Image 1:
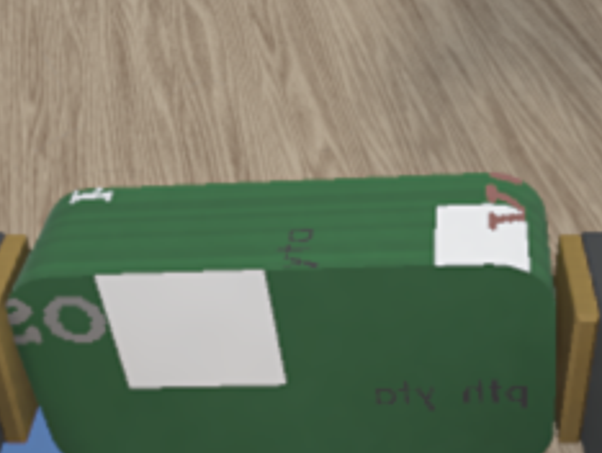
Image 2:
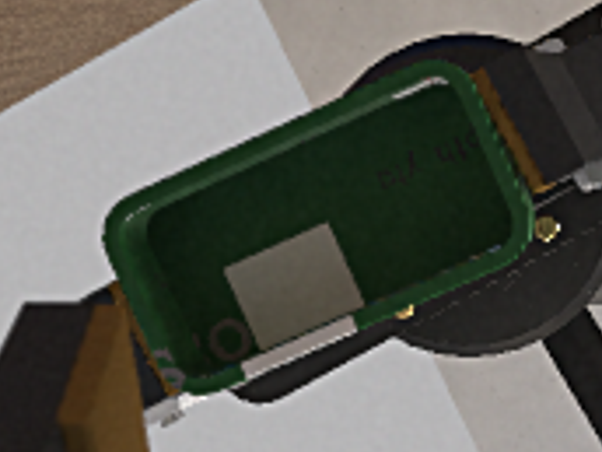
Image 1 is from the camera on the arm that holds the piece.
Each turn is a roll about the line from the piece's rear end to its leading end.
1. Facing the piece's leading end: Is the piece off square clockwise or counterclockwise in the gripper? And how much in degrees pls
5.1° clockwise
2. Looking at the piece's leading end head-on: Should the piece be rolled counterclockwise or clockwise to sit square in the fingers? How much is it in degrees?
5.1° counterclockwise
